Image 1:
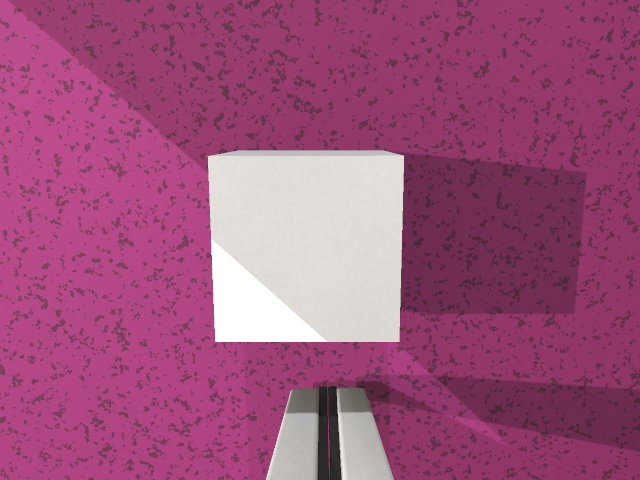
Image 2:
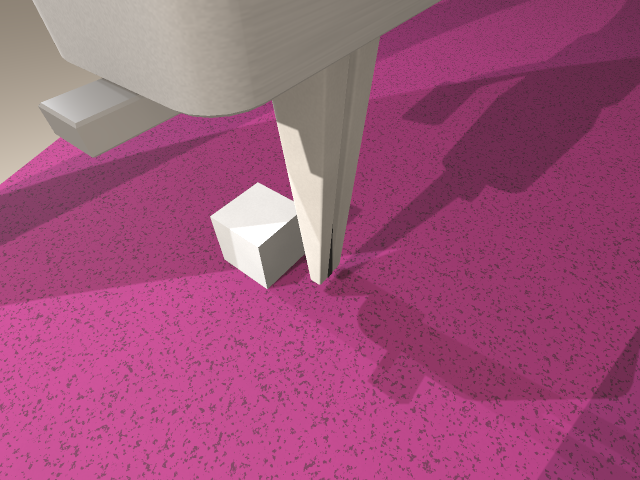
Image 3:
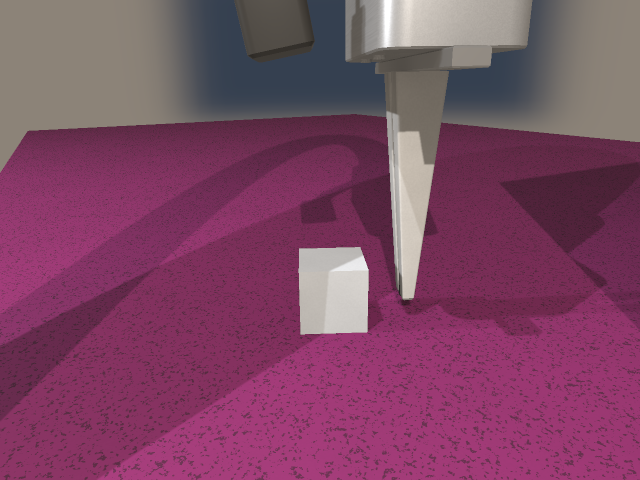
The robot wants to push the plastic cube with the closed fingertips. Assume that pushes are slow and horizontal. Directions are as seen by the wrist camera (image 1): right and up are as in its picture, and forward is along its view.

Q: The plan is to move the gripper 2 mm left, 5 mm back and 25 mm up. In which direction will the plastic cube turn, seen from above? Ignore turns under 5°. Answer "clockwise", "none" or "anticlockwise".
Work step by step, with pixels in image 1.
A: The push goes from (327, 397) to (318, 286).
In image 1, it goes mostly up.
The center of mass is at (308, 234). Projected to the push's height, it's at (309, 229).
The push's line passes through the center of mass.
Pushing up, through the center of mass, slides it with almost no turn.
Answer: none
